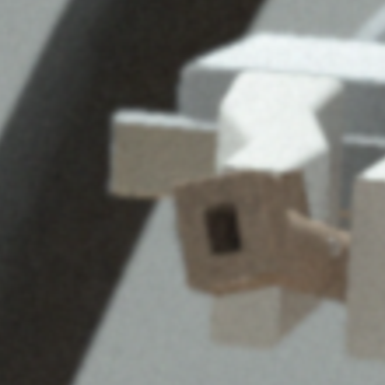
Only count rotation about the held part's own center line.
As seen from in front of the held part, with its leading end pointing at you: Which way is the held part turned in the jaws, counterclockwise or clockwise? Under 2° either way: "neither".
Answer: counterclockwise
